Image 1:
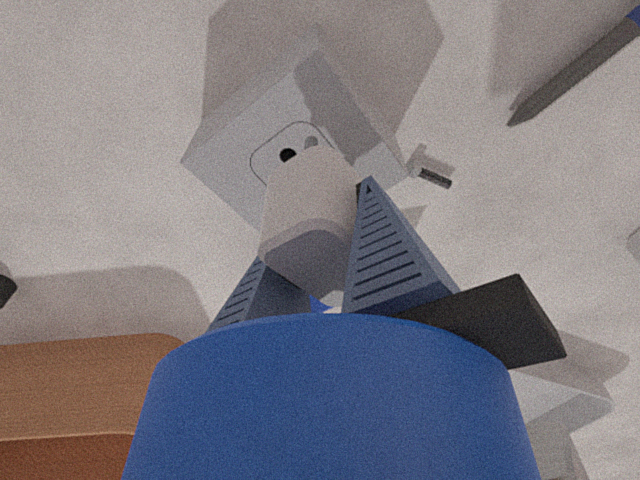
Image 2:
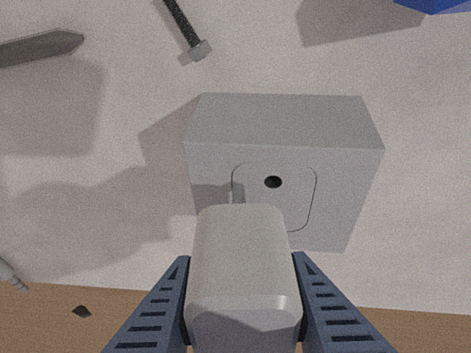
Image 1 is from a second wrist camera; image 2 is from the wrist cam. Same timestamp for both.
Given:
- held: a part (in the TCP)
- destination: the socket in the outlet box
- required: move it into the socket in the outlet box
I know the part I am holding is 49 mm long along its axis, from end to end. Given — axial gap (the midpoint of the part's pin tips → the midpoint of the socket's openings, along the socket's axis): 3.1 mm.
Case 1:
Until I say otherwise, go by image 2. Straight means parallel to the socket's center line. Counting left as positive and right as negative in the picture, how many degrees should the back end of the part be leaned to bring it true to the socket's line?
7°
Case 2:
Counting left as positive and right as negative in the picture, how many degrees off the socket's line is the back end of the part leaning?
-7°
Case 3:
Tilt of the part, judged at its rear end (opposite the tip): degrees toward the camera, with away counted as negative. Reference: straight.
7°
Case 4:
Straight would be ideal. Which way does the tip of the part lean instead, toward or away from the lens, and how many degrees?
Away from the lens, 7°
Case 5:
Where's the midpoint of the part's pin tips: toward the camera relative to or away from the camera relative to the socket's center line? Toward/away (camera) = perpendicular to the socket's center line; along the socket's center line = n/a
away
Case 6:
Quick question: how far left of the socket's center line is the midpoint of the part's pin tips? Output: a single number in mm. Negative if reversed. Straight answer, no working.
+11.8
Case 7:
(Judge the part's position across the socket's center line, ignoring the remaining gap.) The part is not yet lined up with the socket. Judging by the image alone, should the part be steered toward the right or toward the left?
Toward the right
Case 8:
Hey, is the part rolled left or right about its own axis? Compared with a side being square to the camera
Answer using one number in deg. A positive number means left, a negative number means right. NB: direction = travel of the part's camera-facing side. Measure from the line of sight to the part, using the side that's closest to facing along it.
0
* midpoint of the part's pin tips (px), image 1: x=328, y=158
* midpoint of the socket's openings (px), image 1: x=304, y=174
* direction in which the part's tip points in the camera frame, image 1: [0.02, -0.77, 0.64]
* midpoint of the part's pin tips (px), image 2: x=239, y=207
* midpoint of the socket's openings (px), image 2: x=271, y=200
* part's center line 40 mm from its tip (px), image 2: x=243, y=311
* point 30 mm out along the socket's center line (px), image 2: x=270, y=275
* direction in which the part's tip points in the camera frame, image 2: [-0.01, -0.58, 0.81]
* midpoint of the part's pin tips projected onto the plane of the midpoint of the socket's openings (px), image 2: x=240, y=201
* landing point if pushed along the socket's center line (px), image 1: x=328, y=153
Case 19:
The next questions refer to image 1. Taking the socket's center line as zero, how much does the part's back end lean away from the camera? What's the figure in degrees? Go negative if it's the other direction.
+10
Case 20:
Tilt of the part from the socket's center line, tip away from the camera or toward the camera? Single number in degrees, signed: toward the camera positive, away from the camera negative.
+10
